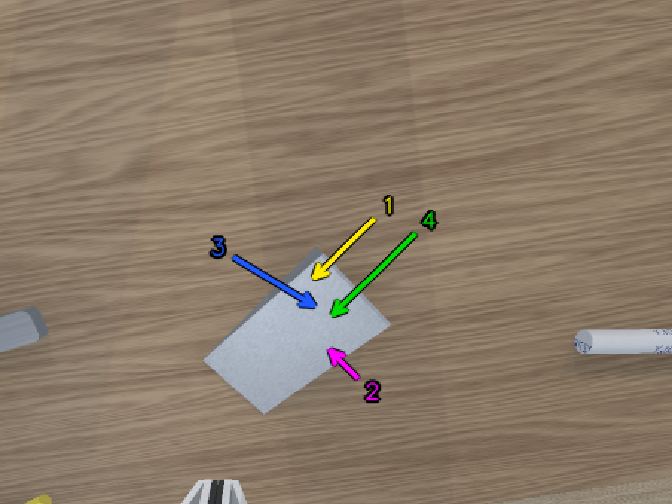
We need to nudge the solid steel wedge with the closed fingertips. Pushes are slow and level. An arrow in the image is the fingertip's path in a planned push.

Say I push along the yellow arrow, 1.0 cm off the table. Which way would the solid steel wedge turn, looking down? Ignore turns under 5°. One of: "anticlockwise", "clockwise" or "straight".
anticlockwise
